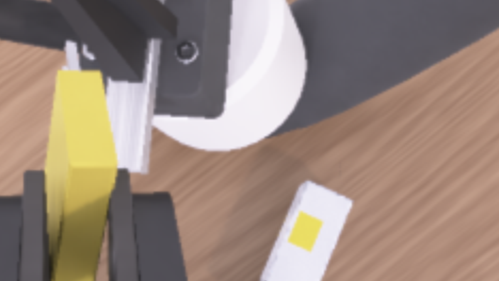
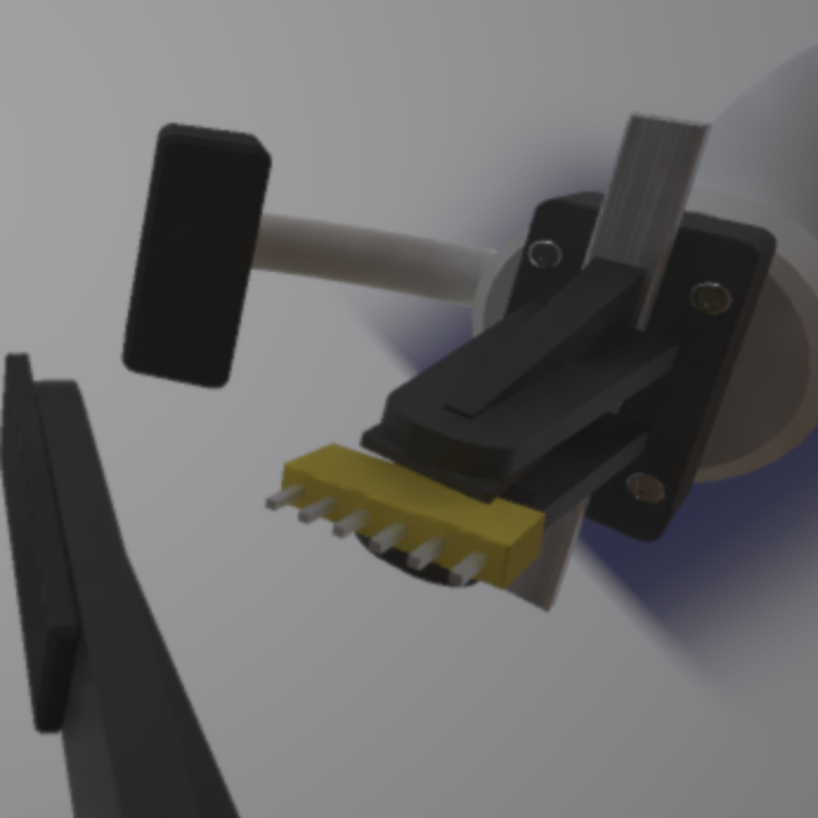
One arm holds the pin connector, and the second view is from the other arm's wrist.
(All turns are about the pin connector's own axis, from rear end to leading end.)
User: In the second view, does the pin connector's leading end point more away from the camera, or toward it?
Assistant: toward
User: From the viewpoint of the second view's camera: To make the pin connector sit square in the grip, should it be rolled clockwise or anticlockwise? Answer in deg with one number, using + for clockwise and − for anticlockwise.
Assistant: +8
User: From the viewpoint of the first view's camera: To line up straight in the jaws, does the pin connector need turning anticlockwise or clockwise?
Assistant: anticlockwise
